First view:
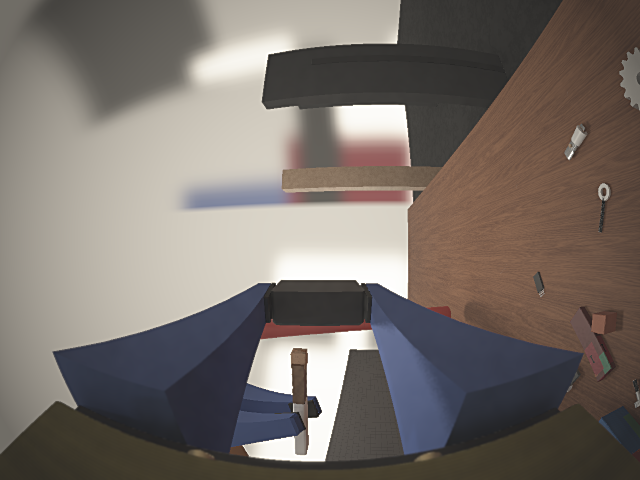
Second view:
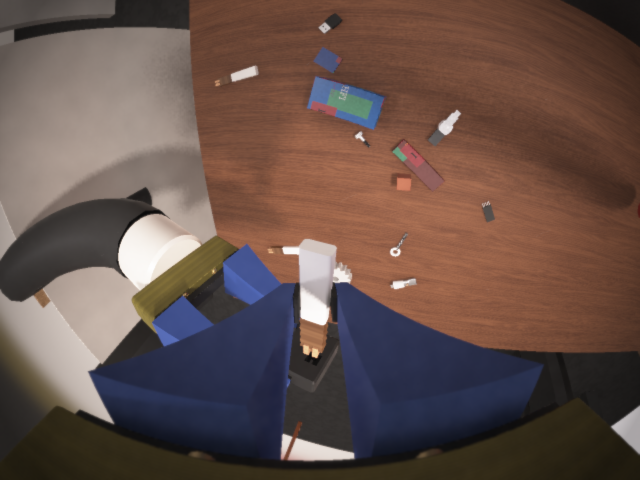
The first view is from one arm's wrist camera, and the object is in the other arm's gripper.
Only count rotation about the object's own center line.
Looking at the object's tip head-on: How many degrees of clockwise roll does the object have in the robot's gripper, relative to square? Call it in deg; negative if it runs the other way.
-22
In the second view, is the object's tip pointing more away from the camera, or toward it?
Away
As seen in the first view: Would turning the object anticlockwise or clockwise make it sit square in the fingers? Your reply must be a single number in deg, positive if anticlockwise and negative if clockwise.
-22
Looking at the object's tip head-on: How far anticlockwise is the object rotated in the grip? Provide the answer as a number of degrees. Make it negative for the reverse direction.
22
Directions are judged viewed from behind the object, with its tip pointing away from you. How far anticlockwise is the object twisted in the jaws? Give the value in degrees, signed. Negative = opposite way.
-22
